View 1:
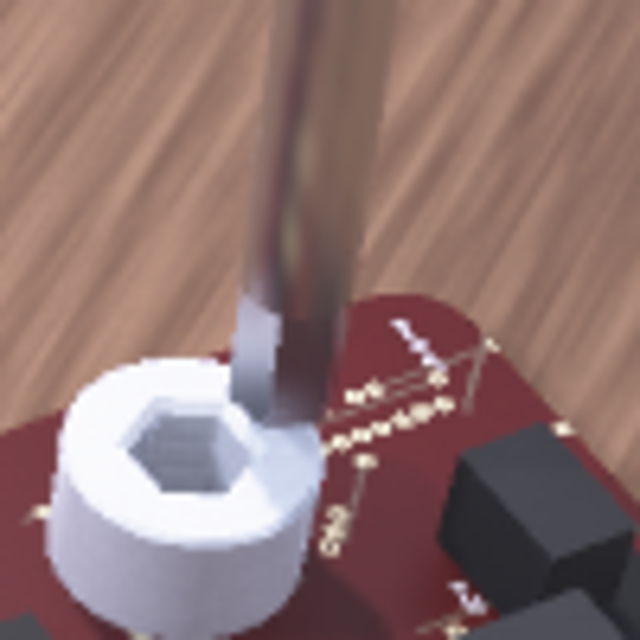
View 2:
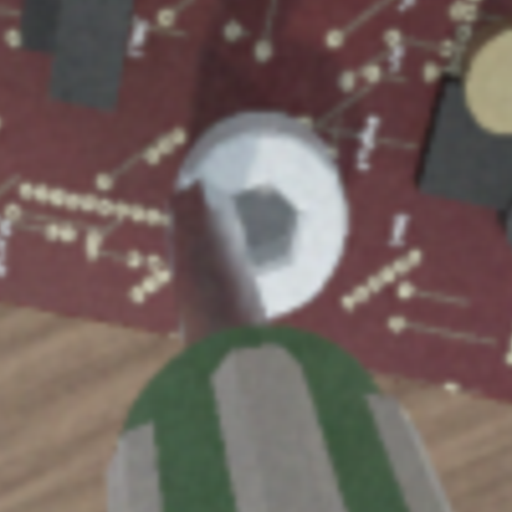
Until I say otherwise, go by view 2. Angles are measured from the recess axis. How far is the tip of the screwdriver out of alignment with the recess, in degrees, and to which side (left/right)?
3 degrees, left
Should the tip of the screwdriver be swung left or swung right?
It should be swung right.
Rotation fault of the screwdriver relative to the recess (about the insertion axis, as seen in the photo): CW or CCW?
CCW
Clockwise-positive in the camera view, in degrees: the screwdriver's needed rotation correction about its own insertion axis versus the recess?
10°
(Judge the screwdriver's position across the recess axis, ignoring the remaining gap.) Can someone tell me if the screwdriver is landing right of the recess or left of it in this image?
It's landing left of it.
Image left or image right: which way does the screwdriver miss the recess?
Image left
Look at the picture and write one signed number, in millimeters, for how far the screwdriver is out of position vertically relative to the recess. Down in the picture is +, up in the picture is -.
-1 mm
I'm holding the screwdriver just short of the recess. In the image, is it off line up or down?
up
